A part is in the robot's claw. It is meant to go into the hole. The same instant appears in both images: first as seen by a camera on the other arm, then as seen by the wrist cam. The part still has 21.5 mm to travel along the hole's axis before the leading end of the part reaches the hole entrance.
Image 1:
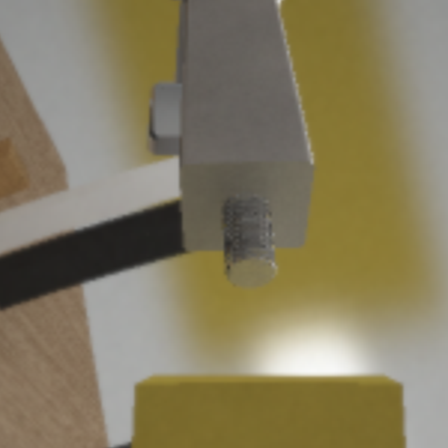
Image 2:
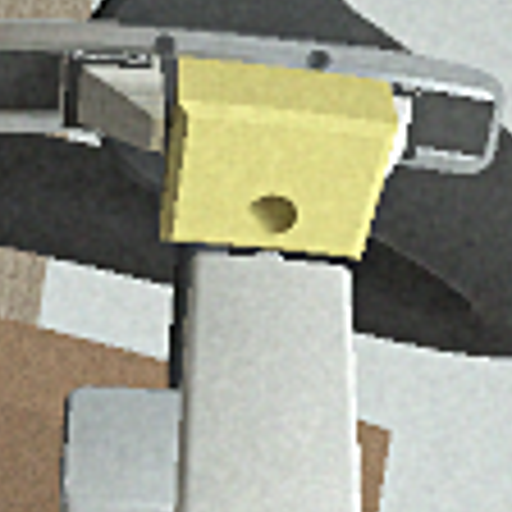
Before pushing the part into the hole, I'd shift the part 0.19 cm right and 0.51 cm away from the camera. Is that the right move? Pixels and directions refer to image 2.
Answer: Not yet. Swing the part's tail end 2° right and 10° away from the camera, pivoting on its tip. Then make that move, and push it straight in.
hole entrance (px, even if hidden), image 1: (270, 392)
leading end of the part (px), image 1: (251, 273)
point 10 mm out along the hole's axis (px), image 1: (270, 327)
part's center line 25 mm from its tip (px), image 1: (242, 166)
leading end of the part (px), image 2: (263, 273)
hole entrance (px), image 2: (271, 215)
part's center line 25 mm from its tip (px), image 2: (262, 365)
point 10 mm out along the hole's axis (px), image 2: (274, 251)
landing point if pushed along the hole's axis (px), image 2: (257, 191)
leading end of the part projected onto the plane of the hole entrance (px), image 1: (249, 403)
